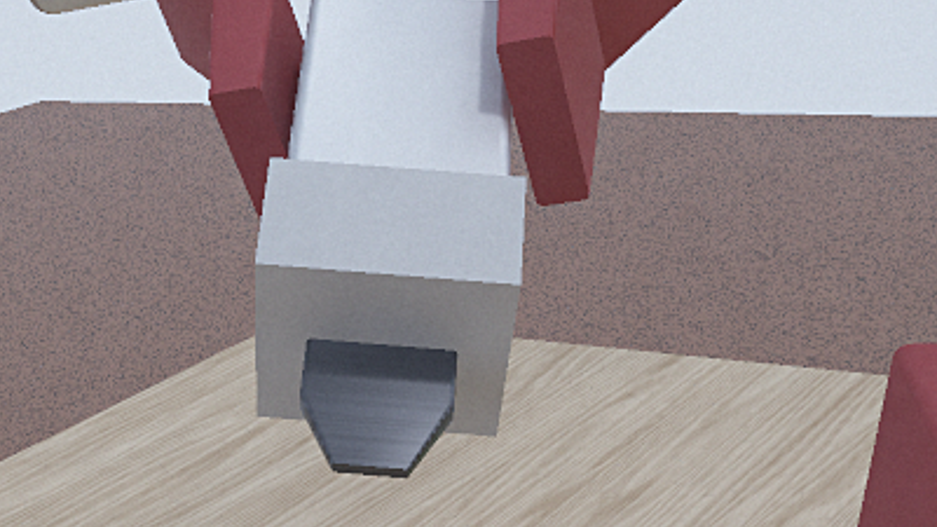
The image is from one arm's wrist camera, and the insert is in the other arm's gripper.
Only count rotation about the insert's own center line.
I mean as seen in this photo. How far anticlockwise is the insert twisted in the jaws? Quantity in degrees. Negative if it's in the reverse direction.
-17.2

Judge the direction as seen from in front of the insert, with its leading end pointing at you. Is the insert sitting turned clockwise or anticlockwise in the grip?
Clockwise

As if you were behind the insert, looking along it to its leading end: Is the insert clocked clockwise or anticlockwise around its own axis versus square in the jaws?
Anticlockwise
